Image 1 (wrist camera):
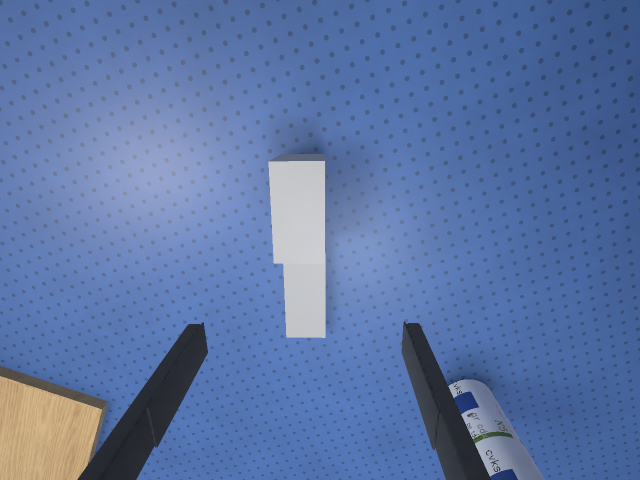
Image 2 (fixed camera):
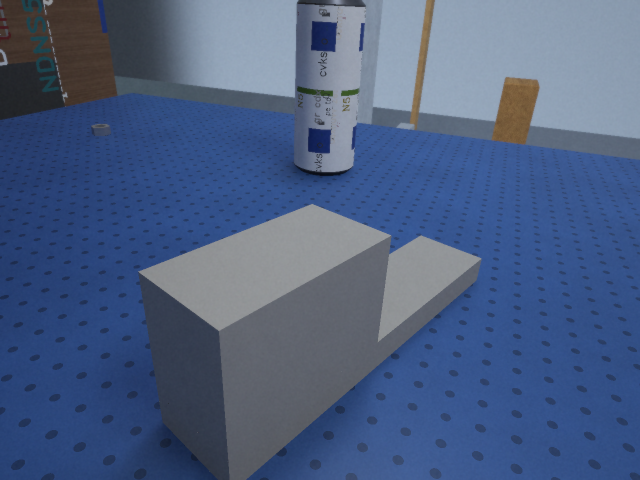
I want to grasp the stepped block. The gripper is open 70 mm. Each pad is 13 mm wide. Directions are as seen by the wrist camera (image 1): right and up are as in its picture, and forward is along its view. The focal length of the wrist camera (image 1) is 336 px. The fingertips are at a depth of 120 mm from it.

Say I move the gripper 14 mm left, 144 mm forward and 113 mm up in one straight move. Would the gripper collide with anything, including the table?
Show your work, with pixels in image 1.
Path of the gripper's tip: [303, 337] to [294, 139]
Height above the table: 184 mm to 11 mm
Nothing is in the way.
Answer: No.
